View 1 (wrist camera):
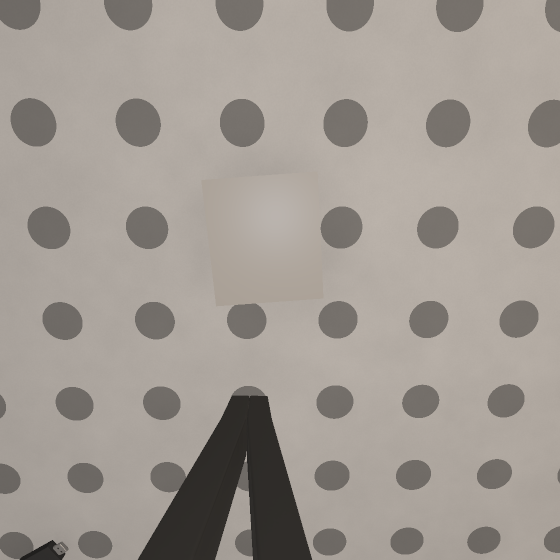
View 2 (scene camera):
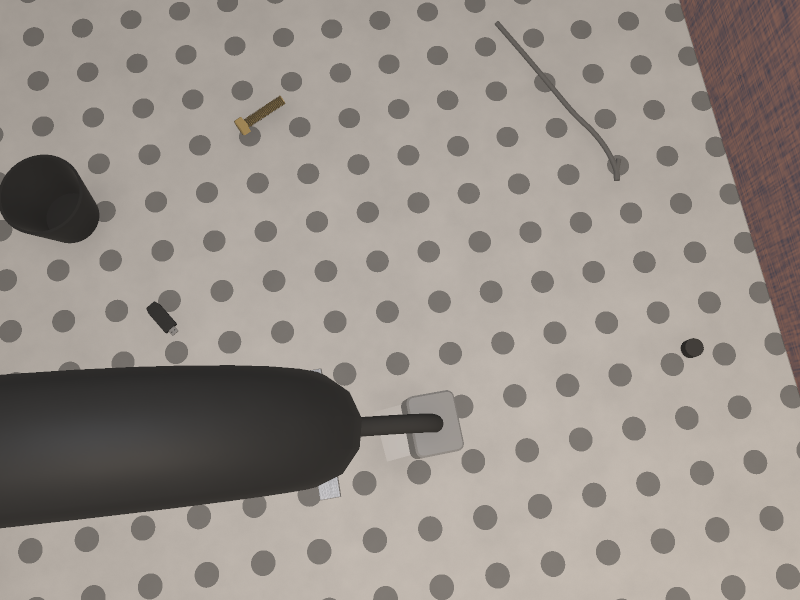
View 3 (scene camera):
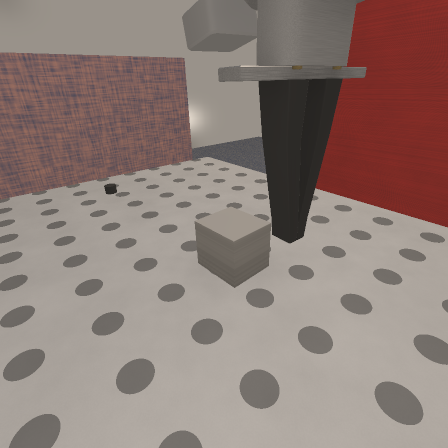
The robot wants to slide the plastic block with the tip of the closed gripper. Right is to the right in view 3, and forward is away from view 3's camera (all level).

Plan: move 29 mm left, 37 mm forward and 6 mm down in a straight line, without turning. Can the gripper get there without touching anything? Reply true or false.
true
